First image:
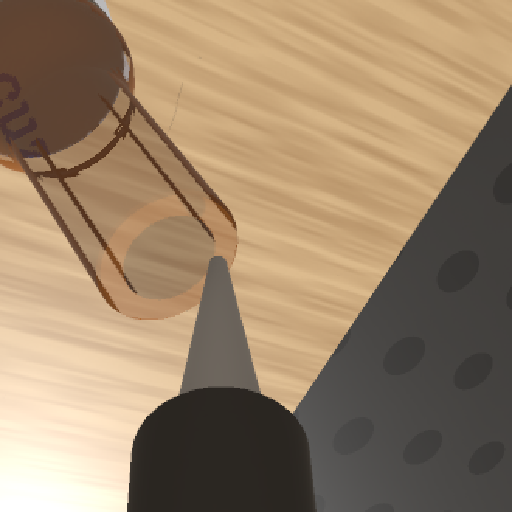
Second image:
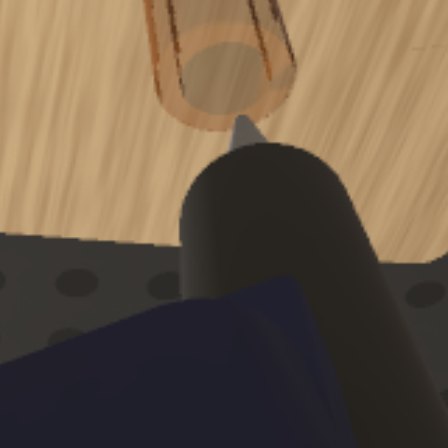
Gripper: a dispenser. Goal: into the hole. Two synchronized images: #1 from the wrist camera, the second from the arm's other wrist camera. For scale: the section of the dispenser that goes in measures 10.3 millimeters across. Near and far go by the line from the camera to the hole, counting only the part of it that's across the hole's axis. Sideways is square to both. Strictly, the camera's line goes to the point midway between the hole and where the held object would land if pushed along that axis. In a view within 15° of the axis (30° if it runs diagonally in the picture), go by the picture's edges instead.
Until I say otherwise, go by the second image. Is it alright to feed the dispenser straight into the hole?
No. Swing the dispenser's tail end 24 degrees further from the camera, pivoting on its tip. Move the dispenser 0.9 mm to the left and 4.7 mm nearer to the camera. Then guide it straight in.
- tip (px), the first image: (218,263)
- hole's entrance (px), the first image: (169,258)
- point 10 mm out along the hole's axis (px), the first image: (203,305)
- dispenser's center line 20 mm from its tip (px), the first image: (219,364)
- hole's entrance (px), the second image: (226,79)
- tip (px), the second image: (242,121)
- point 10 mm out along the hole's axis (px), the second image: (237,130)
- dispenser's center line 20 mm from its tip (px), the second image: (254,174)
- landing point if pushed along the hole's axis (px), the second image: (238,105)
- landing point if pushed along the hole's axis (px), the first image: (206,248)
